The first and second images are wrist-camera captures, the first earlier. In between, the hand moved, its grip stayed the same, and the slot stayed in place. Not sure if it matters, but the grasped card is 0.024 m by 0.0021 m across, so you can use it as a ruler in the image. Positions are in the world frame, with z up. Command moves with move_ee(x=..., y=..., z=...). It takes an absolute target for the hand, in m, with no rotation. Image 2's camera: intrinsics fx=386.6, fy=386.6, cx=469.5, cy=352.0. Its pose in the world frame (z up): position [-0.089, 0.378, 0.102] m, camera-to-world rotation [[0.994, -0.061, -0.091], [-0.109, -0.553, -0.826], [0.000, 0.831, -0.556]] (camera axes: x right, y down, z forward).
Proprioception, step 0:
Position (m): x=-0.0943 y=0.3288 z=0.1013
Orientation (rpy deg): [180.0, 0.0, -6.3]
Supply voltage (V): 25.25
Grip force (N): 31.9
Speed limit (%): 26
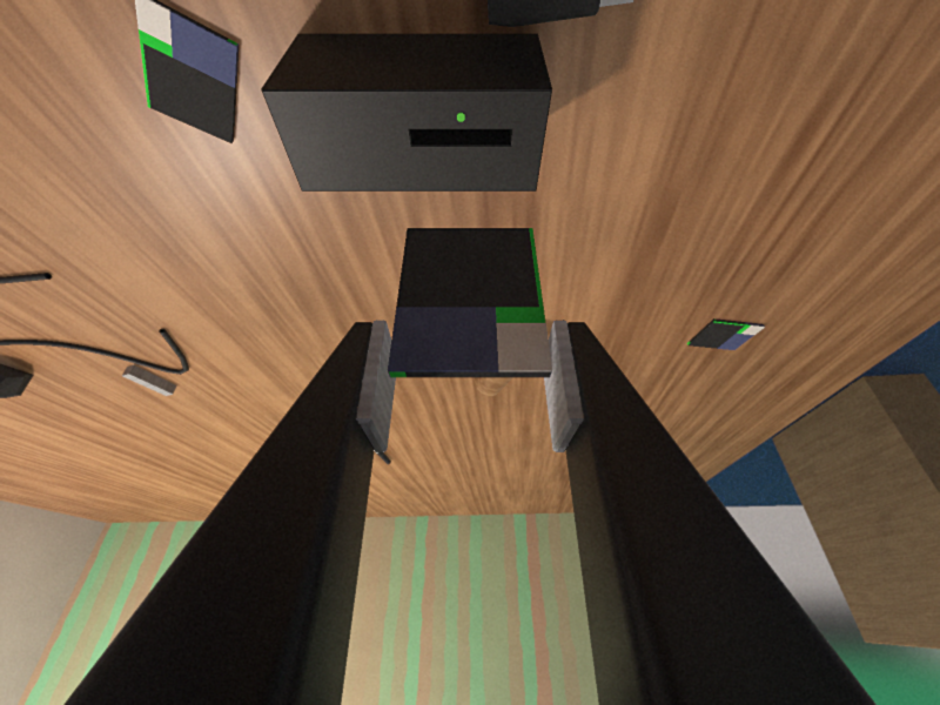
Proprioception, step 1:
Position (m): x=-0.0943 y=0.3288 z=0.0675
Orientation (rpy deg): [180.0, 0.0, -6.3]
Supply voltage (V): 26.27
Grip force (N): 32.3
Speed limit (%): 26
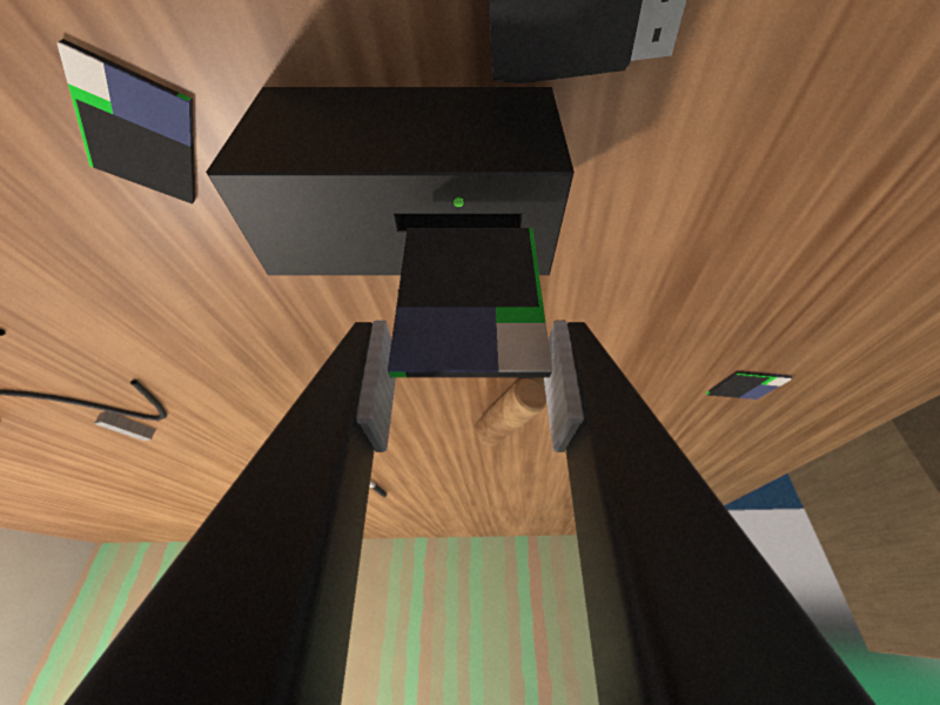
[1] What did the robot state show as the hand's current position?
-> x=-0.0943 y=0.3288 z=0.0675
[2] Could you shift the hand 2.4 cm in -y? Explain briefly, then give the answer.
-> Now at x=-0.0943 y=0.3288 z=0.0675
Move by x=0.0000 y=-0.0240 z=0.0000
x: -0.0943 + 0.0000 = -0.0943
y: 0.3288 - 0.0240 = 0.3048
z: 0.0675 + 0.0000 = 0.0675
=> move_ee(x=-0.0943, y=0.3048, z=0.0675)
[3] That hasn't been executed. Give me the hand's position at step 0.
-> x=-0.0943 y=0.3288 z=0.1013
